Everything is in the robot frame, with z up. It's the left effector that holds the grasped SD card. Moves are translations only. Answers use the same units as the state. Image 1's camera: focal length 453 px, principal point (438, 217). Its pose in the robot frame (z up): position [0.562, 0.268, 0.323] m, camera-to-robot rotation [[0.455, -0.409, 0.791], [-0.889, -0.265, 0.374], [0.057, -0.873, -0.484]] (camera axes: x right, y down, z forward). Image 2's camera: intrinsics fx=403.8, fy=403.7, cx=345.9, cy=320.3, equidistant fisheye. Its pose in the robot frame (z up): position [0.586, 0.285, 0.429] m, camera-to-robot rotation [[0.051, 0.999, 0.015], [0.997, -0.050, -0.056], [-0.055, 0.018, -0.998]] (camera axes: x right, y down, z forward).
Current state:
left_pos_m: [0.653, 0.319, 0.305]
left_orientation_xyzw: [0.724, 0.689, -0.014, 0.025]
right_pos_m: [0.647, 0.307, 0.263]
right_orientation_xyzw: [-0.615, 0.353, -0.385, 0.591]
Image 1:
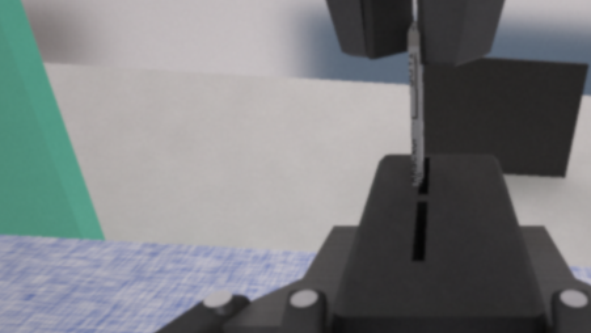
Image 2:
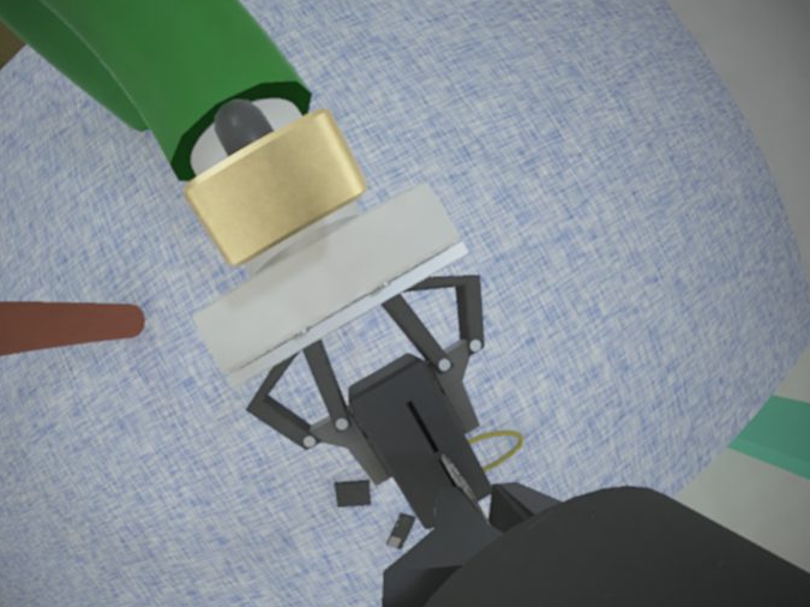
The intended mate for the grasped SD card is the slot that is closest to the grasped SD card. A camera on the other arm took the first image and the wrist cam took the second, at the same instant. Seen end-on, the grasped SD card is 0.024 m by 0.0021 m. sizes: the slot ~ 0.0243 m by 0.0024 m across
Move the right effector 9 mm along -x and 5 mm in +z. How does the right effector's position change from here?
[-0.009, 0.000, 0.005]

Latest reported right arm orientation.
[-0.615, 0.353, -0.385, 0.591]

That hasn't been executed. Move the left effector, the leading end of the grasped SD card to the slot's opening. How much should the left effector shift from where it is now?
[0.003, 0.000, -0.003]
